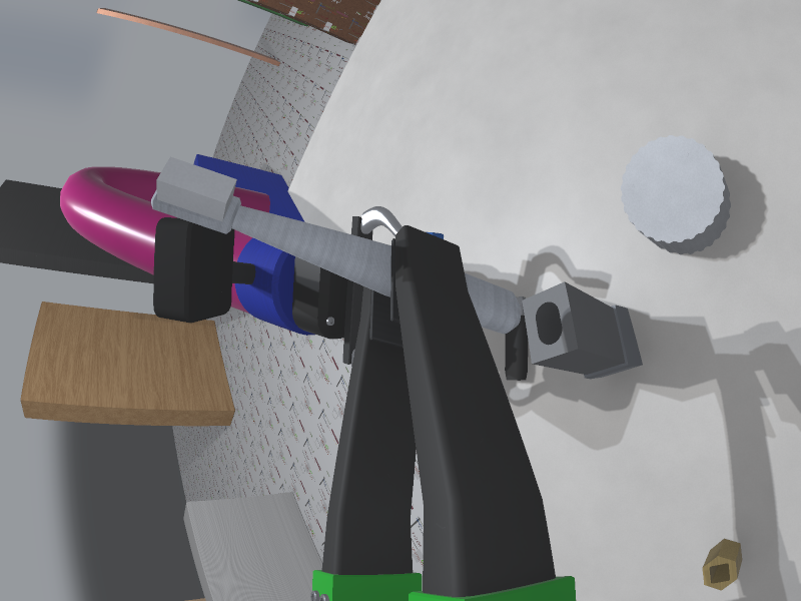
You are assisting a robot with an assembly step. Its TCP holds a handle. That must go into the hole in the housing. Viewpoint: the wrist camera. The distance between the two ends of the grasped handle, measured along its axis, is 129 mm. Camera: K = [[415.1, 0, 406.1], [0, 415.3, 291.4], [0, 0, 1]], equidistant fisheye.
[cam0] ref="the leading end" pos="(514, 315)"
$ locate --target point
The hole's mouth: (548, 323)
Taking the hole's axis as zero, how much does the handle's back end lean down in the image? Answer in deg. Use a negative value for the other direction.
-1

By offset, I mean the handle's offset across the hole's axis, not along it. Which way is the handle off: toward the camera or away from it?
Away from the camera, 1 mm.

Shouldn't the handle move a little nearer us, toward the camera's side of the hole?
Yes

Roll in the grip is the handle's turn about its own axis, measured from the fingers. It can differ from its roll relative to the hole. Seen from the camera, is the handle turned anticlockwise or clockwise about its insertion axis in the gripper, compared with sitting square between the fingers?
Clockwise

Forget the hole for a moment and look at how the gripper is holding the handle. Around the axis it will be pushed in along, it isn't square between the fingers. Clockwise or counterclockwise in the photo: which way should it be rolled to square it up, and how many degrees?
counterclockwise, 6 degrees

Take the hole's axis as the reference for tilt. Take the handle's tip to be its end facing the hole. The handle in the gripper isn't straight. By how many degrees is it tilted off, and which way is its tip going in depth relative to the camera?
14°, tip toward the camera

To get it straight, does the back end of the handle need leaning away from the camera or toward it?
Toward the camera

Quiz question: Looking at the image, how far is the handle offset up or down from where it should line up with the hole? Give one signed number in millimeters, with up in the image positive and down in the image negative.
-1 mm

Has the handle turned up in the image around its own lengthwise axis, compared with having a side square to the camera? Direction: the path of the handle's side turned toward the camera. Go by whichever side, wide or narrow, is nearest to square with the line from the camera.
yes
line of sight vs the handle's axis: 53°

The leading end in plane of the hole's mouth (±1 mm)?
no
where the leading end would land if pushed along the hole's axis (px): (545, 325)
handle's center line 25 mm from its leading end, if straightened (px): (470, 299)
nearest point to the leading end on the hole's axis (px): (517, 312)
